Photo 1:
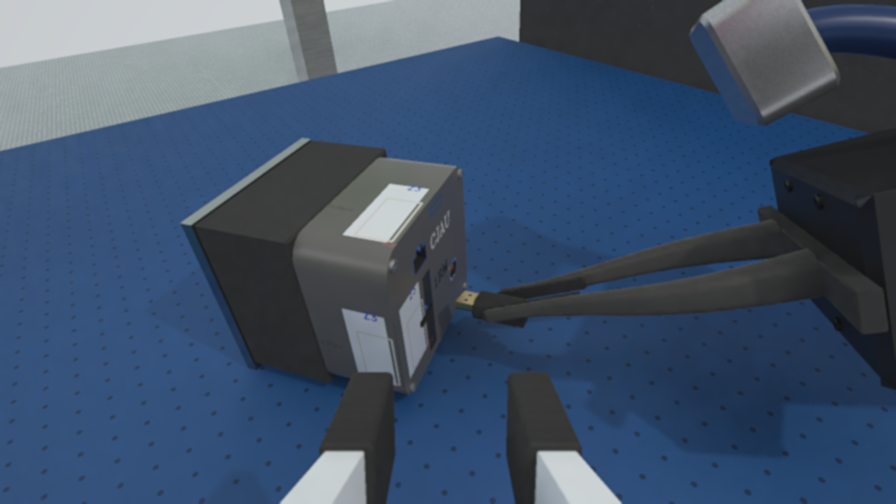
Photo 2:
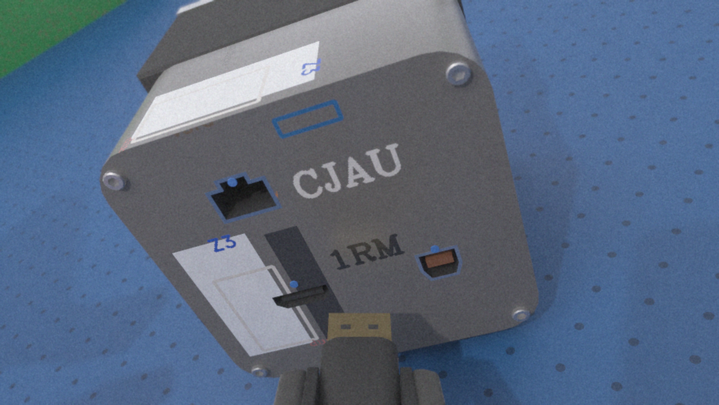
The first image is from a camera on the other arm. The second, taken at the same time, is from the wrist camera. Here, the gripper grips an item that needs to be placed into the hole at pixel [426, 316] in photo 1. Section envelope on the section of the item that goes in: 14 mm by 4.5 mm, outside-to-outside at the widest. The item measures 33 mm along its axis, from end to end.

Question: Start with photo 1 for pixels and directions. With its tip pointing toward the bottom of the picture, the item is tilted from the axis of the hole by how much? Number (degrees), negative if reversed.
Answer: 0
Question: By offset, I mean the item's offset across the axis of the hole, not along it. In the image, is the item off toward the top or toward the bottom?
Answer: Top
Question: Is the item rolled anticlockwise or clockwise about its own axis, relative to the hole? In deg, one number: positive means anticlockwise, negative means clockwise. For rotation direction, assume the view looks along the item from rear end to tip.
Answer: -19
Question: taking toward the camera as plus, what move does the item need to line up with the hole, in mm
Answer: +11 mm
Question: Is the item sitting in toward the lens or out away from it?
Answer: out
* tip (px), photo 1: [459, 300]
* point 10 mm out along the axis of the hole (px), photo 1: [446, 320]
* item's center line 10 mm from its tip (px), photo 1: [479, 304]
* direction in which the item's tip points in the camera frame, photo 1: [-0.94, -0.17, 0.31]
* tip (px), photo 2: [359, 318]
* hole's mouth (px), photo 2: [302, 297]
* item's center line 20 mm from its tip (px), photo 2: [359, 395]
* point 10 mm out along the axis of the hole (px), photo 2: [299, 329]
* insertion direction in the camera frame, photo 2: [0.00, -0.62, 0.79]
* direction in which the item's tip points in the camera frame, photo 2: [0.00, -0.62, 0.79]
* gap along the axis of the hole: 11 mm
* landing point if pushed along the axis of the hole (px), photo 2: [359, 284]
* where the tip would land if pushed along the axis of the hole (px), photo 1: [438, 295]
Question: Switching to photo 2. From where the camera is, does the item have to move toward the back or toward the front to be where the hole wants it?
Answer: back
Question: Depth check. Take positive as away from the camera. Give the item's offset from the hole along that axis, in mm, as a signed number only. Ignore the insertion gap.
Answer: -6
